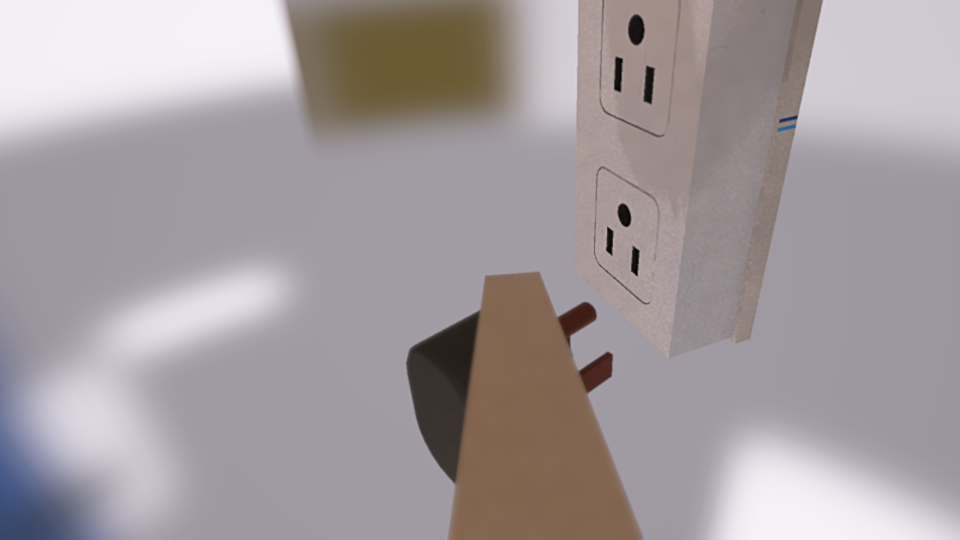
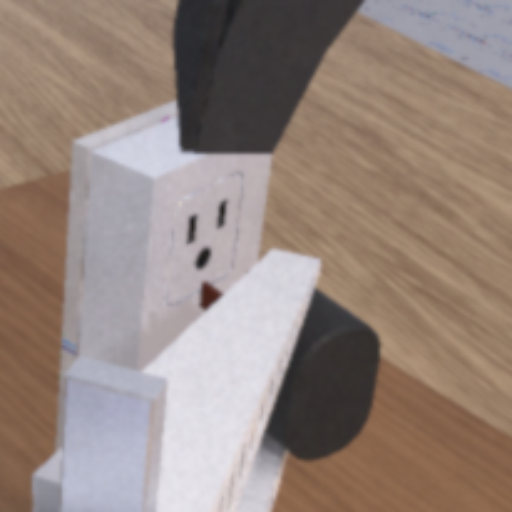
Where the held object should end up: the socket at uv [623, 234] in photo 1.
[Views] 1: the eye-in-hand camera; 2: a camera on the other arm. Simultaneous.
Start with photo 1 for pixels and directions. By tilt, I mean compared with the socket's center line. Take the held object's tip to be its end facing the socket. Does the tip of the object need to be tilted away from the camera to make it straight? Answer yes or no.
no
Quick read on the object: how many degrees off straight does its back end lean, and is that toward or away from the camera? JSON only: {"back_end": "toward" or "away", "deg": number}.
{"back_end": "toward", "deg": 13}
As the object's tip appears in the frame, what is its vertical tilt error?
Tip tilted up
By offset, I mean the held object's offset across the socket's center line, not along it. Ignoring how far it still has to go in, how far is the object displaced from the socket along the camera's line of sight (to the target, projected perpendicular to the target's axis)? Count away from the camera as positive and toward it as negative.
-21 mm
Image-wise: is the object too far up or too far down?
Too far down
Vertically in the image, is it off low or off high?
Low
